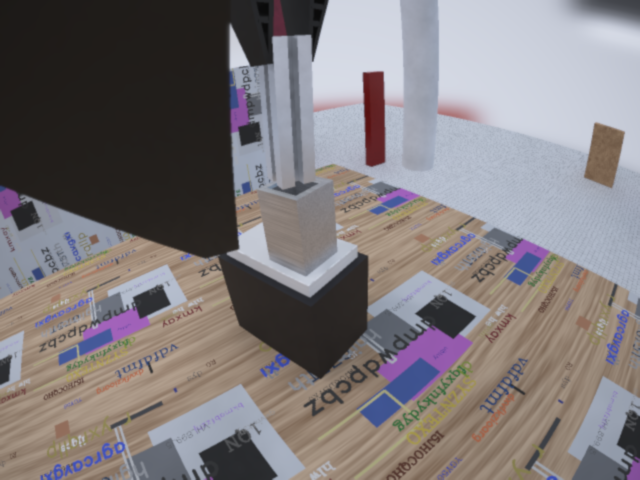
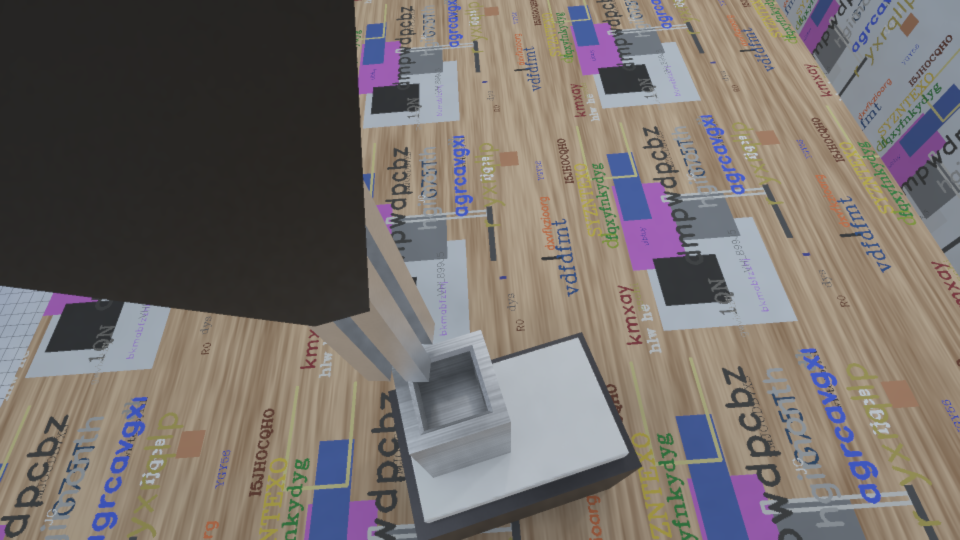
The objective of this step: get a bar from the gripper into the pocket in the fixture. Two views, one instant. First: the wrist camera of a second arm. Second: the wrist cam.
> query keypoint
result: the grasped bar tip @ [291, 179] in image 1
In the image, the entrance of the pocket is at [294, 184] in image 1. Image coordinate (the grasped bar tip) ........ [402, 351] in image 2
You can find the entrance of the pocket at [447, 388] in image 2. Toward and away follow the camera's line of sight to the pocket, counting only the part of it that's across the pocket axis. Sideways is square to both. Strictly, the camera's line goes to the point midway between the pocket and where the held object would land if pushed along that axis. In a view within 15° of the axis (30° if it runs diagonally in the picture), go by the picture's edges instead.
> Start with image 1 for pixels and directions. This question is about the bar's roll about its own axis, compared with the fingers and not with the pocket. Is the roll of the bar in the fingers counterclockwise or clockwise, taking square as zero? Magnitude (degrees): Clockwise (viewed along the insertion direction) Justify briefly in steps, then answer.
Across its tip, its midline runs from [274, 183] to [306, 175]
Square in the fingers, that would run from [278, 185] to [302, 173]
So it's rolled about 20° clockwise
Answer: 20° clockwise
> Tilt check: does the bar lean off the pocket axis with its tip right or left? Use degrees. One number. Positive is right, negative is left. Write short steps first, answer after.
Tip at [291, 179]
50 mm back along its center line: [285, 90]
If it were straight, that would be at [280, 90]
The difference has a component of 4.8 px right
At about 1.97 px/mm, that's 4.8 / 1.97 = 2.4 mm
Its tail end leans asin(2.4 / 50) = 3° that way, so its tip points left
Answer: -3
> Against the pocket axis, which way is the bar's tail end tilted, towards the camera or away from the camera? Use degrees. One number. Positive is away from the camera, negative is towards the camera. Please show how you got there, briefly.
If it were straight, the bar would be seen about 69° from end-on
It's seen about 67° from end-on
Its tail end leans 69 - 67 = 2° towards the camera, so its tip points away from the camera
Answer: -2
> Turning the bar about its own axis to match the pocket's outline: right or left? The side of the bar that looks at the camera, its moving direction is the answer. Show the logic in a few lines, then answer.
Across its tip, its midline runs from [274, 183] to [306, 175]
Matched to the pocket, that would run from [278, 185] to [303, 173]
So it's rolled about 20° left
Answer: Right
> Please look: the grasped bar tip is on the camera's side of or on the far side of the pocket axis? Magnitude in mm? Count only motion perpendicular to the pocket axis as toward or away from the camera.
16.8 mm to the camera's side
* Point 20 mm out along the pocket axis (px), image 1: [291, 153]
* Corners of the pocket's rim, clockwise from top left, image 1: [270, 187], [294, 175], [319, 181], [295, 194]
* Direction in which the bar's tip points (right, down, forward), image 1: [0.02, 0.83, 0.56]
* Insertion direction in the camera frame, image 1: [0.08, 0.85, 0.53]
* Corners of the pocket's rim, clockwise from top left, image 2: [408, 367], [469, 349], [487, 409], [423, 430]
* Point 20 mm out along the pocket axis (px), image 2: [439, 368]
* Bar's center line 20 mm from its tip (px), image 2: [384, 328]
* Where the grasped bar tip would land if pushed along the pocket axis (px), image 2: [408, 362]
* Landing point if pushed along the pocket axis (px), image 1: [293, 195]
